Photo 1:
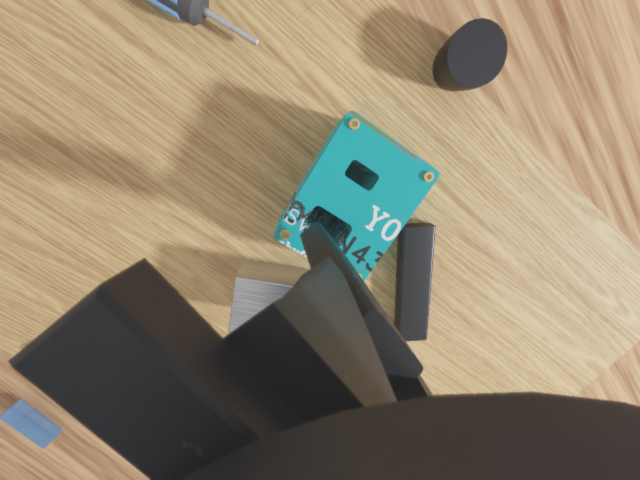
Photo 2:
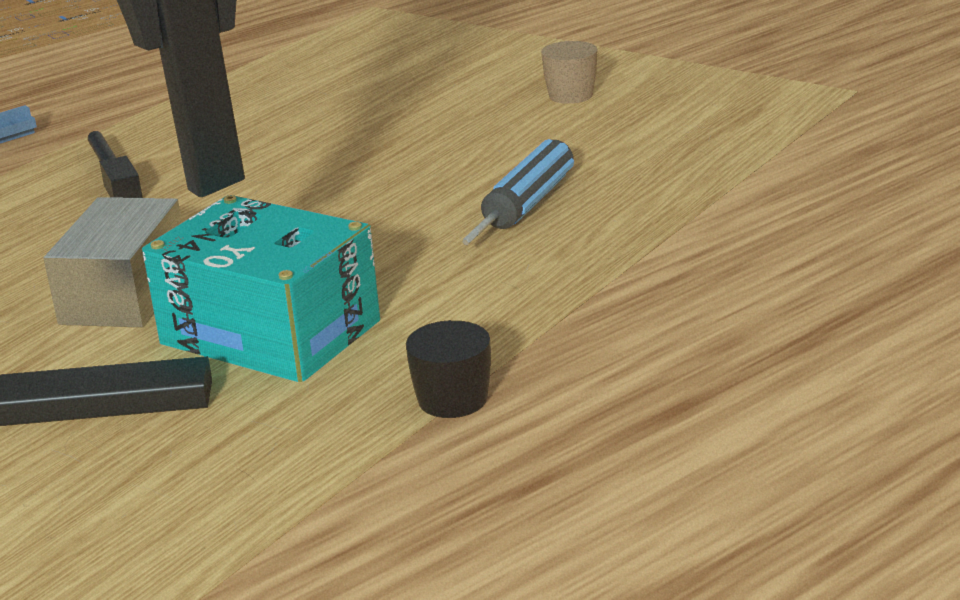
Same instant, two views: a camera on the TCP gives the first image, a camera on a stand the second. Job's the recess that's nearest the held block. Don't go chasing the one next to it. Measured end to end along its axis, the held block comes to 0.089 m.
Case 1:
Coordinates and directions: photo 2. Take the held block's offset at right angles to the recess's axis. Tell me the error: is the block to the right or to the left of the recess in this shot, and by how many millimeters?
To the left, 5 millimeters

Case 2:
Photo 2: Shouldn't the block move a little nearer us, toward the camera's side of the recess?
Yes

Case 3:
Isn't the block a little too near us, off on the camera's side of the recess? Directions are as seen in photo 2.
No

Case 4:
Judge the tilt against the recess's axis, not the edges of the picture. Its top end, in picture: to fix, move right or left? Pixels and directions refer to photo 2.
right

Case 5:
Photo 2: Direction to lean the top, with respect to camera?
Away from the camera.

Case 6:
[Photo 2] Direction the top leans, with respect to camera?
Toward the camera.

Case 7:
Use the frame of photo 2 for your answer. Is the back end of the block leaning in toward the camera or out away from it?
toward

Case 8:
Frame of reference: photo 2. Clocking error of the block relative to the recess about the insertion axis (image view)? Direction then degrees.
CW 20 deg
